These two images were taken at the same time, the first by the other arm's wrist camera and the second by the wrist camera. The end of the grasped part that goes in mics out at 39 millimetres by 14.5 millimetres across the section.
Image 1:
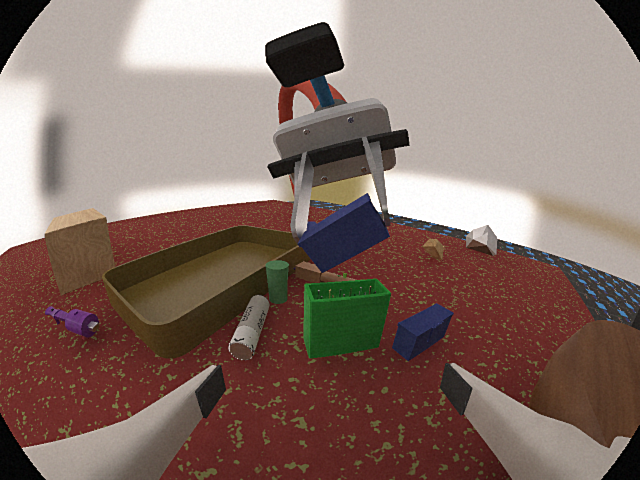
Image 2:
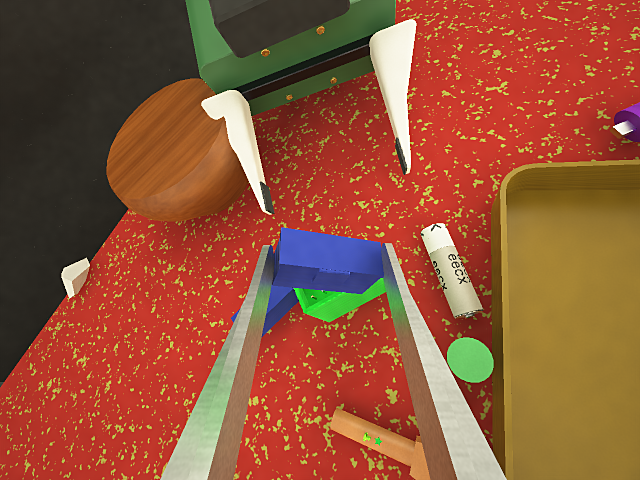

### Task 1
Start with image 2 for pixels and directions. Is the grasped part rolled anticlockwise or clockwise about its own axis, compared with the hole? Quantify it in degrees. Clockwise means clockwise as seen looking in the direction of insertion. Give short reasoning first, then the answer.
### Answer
Across its leading end, its midline runs from x=272, y=269 to x=359, y=279
Matched to the hole, that would run from x=275, y=287 to x=355, y=263
So it's rolled about 23° clockwise
Answer: clockwise, 23 degrees

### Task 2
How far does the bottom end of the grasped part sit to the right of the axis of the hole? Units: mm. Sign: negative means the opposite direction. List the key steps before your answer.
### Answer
Leading end at x=318, y=274, hole at x=334, y=276
Gap along the axis ≈ 20.8 mm
Pushed straight in, it lands at x=332, y=285
Its miss has a component of 2.4 px to the left
Scale that way ≈ 1.95 px/mm
Offset = 2.4 / 1.95 = 1.2 mm
Answer: -1.2

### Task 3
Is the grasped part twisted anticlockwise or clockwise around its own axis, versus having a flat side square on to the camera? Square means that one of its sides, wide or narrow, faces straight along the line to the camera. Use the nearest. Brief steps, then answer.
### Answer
Across its leading end, its midline runs from x=272, y=269 to x=359, y=279
Square to the camera, that would run from x=281, y=247 to x=355, y=301
So it's rolled about 33° anticlockwise
Answer: anticlockwise

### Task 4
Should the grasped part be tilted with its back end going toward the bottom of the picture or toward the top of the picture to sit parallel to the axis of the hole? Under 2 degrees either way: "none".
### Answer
down

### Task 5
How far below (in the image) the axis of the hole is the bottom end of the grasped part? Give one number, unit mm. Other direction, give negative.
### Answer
4.5

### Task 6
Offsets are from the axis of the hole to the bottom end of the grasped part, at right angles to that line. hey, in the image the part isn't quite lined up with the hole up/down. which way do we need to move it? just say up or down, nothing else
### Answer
up

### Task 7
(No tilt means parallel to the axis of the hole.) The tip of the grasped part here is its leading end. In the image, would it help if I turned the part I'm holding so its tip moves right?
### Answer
Yes
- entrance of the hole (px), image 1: x=347, y=289
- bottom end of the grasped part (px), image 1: x=354, y=249
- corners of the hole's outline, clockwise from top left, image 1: x=308, y=284, x=375, y=279, x=387, y=292, x=314, y=299
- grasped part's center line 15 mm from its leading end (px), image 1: x=338, y=226
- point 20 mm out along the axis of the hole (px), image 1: x=351, y=253
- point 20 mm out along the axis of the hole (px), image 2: x=321, y=264
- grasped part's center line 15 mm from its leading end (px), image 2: x=329, y=258
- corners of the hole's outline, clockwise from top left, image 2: x=295, y=282, x=362, y=244, x=377, y=269, x=306, y=308
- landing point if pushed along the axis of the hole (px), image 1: x=350, y=285
